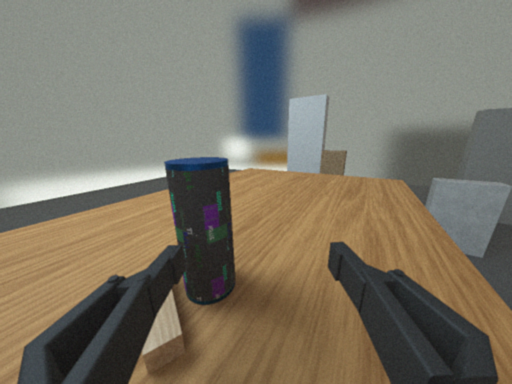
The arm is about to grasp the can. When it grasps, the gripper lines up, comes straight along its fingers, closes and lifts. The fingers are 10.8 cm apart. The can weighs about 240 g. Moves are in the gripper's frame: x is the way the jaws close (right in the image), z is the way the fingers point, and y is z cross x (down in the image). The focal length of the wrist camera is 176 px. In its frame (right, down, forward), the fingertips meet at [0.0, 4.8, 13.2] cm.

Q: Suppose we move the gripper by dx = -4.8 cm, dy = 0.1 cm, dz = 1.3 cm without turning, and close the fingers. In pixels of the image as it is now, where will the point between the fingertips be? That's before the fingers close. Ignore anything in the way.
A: [197, 249]

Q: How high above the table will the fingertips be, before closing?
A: 6.6 cm

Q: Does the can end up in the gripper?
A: No

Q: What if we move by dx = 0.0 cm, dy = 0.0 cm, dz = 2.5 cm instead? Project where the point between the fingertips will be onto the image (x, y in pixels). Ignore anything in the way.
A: [256, 238]

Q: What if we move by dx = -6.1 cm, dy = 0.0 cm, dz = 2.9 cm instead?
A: [188, 237]

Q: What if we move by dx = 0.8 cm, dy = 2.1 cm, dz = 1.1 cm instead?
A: [265, 269]

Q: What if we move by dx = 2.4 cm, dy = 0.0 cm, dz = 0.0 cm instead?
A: [289, 255]

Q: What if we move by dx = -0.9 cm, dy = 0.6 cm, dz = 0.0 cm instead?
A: [244, 263]

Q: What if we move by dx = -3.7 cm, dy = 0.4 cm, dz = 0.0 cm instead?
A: [207, 261]

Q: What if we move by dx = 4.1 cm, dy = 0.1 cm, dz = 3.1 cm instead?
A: [300, 234]
